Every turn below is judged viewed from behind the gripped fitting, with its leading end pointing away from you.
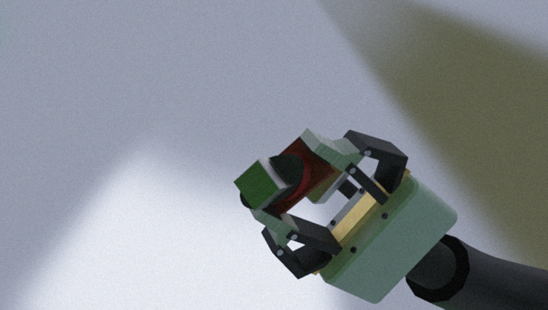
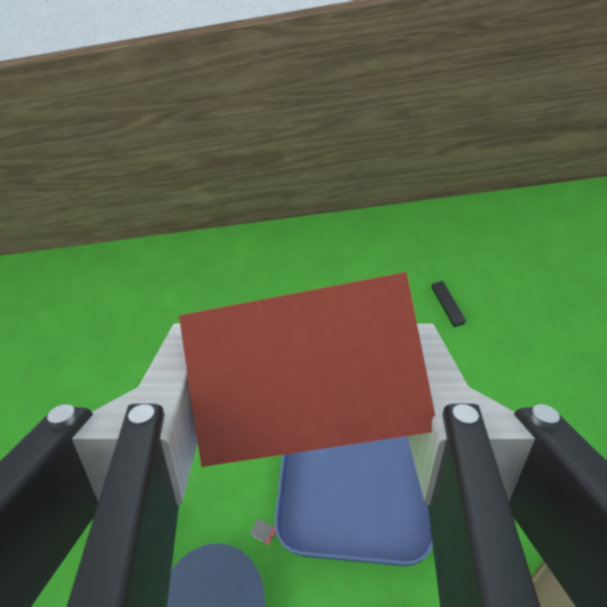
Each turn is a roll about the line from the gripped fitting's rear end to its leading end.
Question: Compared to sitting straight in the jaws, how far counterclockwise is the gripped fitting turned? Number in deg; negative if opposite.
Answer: 10

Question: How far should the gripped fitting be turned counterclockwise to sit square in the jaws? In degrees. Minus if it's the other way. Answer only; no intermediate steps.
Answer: -10
